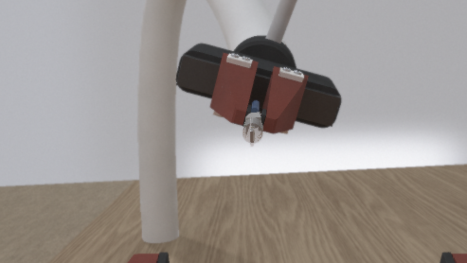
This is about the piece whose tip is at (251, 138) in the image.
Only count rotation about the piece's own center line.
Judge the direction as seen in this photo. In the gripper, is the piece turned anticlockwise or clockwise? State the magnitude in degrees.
anticlockwise, 16.6°

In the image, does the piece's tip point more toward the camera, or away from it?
toward
